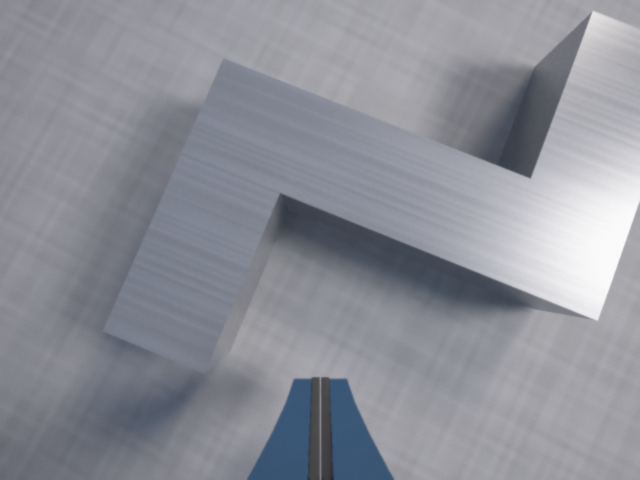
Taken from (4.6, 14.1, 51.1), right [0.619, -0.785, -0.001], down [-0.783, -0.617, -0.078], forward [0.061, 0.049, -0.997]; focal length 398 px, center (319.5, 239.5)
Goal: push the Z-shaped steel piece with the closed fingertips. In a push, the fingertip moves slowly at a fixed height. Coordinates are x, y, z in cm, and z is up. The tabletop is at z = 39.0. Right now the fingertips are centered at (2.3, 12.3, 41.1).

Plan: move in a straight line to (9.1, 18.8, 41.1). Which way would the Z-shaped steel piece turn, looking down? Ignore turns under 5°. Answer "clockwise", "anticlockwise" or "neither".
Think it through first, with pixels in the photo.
The push goes from (320, 394) to (286, 27).
In the photo, it goes mostly up.
The center of mass is at (394, 196). Projected to the push's height, it's at (400, 191).
The push's line passes left of the center of mass.
Pushing up, left of the center of mass, turns it clockwise.
Answer: clockwise
